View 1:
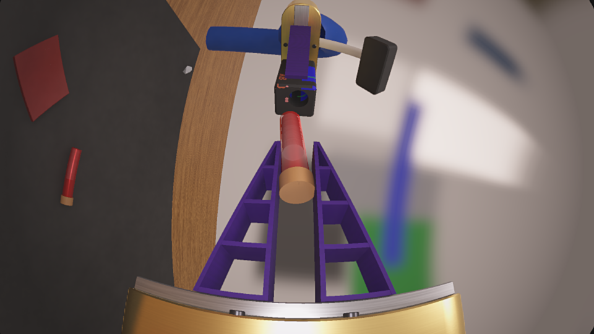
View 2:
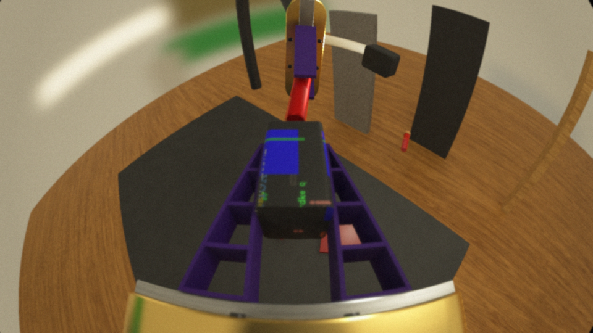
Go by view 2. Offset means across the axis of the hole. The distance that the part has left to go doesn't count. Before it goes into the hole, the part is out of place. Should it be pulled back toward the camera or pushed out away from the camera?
Pulled back
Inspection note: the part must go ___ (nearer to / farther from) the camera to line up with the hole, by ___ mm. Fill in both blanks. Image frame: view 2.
Nearer to, 5 mm
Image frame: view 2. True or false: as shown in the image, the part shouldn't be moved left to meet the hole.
True
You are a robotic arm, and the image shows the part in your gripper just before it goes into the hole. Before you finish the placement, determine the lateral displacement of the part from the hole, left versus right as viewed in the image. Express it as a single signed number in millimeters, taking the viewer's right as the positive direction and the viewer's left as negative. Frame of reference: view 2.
-3 mm
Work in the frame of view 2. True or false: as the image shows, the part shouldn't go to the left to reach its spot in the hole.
True
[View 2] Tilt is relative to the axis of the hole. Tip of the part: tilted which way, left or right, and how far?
7° to the left
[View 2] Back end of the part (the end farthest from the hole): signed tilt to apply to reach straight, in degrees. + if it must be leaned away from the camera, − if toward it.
7°
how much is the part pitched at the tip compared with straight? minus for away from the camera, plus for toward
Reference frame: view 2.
-7°
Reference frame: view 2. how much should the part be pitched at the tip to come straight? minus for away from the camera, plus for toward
+7°
